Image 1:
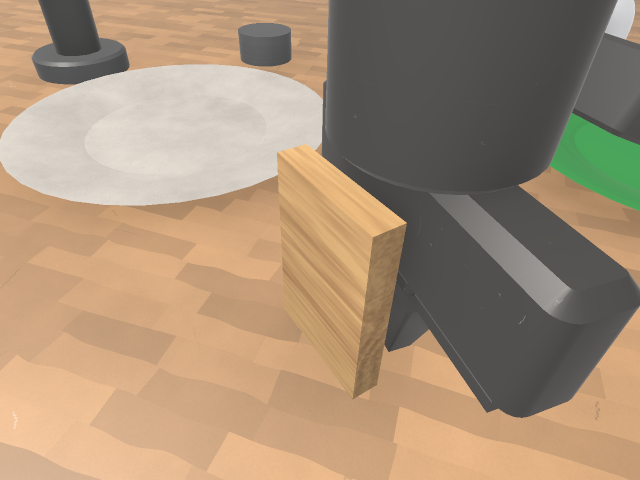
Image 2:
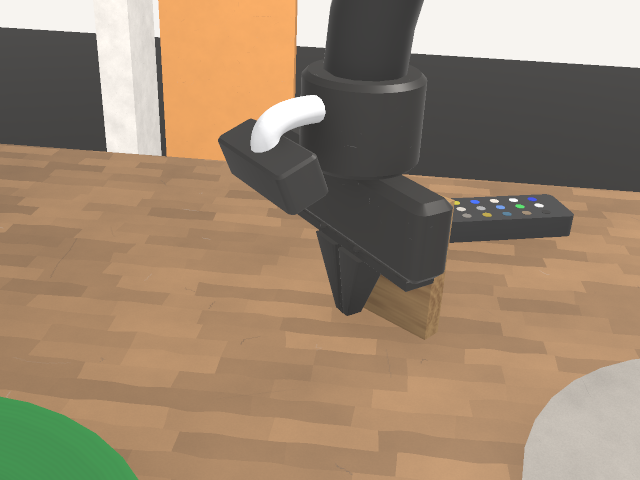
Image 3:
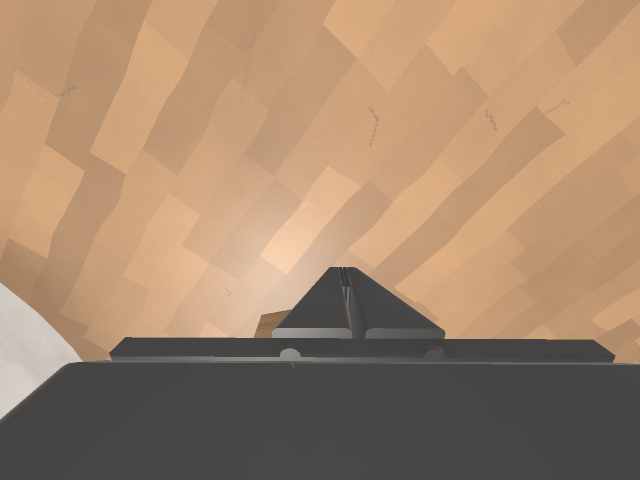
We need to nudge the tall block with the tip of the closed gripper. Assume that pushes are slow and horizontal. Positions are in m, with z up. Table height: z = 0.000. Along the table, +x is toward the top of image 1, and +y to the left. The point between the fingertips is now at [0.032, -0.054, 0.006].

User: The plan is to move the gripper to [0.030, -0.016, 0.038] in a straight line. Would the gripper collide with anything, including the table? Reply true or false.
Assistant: true
